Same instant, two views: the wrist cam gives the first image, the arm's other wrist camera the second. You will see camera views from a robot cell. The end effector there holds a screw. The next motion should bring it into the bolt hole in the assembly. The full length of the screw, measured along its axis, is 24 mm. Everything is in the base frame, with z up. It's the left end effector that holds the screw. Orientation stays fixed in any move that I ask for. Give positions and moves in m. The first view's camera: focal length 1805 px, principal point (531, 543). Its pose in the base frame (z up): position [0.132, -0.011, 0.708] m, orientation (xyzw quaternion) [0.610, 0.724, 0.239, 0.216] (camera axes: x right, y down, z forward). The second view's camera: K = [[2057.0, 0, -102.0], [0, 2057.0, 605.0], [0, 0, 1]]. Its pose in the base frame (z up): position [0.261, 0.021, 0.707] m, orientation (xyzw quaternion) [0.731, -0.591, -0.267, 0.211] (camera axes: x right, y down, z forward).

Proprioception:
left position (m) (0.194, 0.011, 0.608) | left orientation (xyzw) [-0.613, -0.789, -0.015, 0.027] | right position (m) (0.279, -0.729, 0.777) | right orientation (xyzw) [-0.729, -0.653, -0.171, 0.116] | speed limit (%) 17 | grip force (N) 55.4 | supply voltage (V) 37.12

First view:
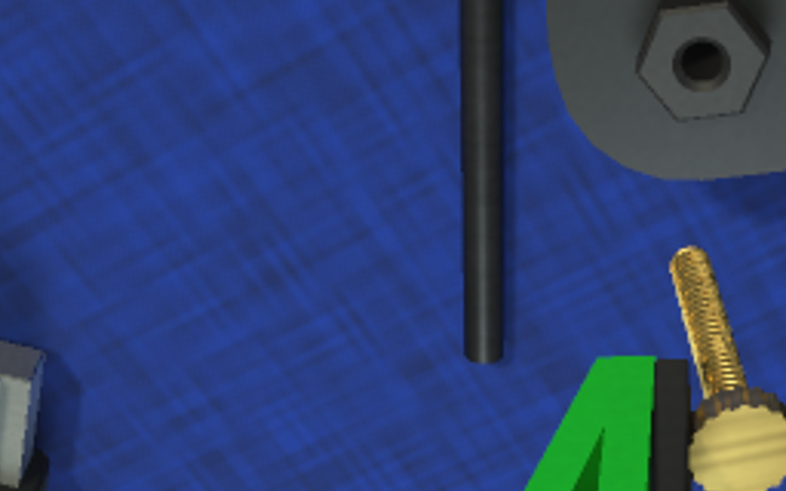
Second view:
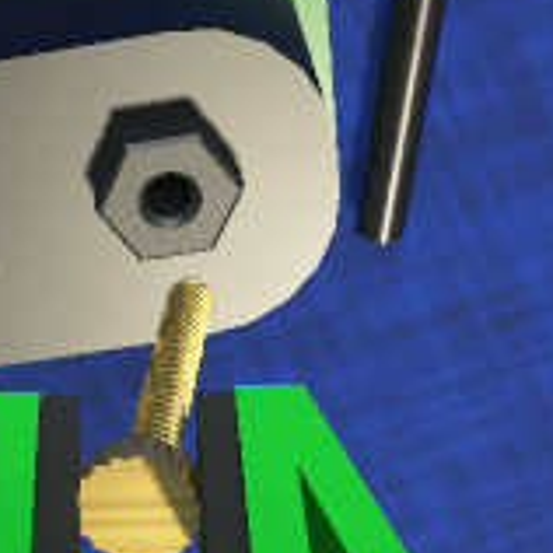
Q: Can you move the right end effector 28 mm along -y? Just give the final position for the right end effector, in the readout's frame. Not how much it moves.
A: (0.279, -0.757, 0.777)

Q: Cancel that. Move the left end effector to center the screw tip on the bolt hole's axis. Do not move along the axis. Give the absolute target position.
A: (0.189, 0.009, 0.608)
